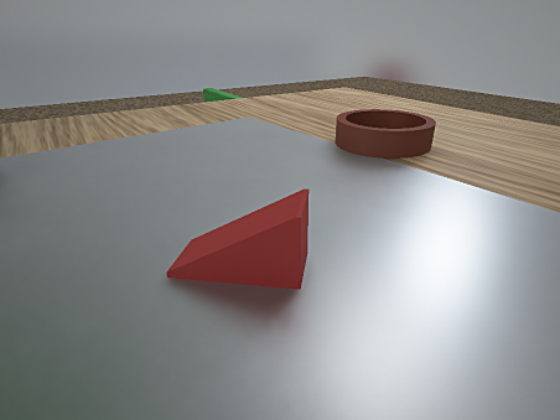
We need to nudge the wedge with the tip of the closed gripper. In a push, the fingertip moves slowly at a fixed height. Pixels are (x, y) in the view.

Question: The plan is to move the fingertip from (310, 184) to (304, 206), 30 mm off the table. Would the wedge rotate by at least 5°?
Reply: Yes
